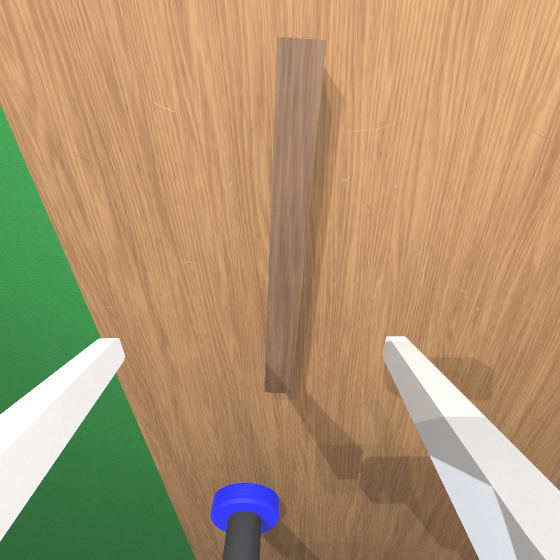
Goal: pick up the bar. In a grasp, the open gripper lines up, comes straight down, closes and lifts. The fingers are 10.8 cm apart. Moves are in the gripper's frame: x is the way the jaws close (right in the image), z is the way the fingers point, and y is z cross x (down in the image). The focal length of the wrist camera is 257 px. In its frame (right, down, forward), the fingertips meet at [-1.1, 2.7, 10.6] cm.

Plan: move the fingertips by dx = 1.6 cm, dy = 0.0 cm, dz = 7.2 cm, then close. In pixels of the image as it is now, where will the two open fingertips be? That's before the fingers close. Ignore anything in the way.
[205, 275] and [368, 274]

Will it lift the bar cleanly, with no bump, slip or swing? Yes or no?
No

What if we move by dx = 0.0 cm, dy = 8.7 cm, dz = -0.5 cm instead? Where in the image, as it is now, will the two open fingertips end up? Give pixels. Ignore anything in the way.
[160, 481] and [359, 478]

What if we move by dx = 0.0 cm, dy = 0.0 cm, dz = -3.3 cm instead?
[61, 421] and [425, 418]

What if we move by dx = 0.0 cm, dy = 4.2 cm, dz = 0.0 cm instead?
[144, 416] and [368, 414]
